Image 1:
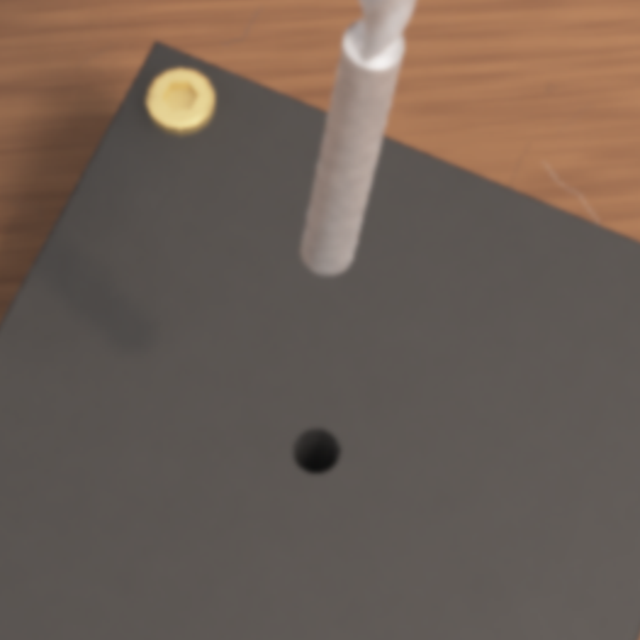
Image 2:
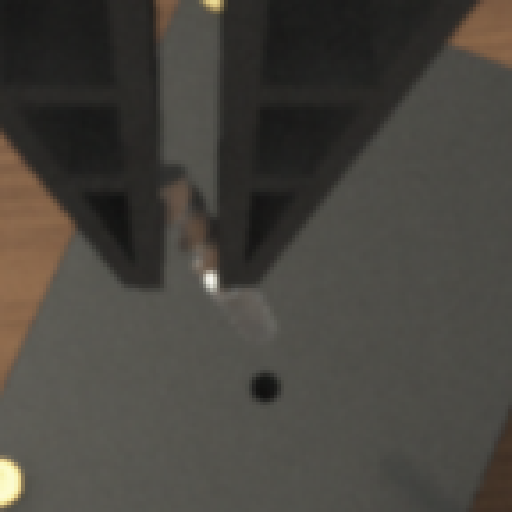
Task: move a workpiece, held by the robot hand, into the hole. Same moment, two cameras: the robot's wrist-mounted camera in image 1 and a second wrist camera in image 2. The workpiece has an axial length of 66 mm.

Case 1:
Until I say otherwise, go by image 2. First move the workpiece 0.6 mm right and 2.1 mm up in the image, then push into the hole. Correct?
Not yet. Swing the workpiece's top 6 degrees right and 5 degrees up in the image, pivoting on its leading end. Then make that move, and slide it straight in.
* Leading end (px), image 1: (326, 254)
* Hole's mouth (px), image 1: (316, 451)
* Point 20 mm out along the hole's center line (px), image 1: (317, 375)
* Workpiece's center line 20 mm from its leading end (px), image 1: (357, 118)
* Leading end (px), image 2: (258, 327)
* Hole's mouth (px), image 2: (265, 387)
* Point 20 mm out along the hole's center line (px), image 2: (264, 353)
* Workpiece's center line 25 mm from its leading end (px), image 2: (230, 285)
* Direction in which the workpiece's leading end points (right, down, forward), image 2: [0.14, 0.06, 0.99]
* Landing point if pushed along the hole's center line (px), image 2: (261, 402)
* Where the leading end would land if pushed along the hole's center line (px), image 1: (323, 429)
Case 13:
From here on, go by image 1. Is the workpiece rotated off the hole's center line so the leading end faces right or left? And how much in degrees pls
6 degrees left
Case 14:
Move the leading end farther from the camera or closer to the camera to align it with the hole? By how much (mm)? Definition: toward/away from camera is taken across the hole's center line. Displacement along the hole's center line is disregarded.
2.1 mm closer
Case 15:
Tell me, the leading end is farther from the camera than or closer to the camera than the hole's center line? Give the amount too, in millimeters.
2.1 mm farther
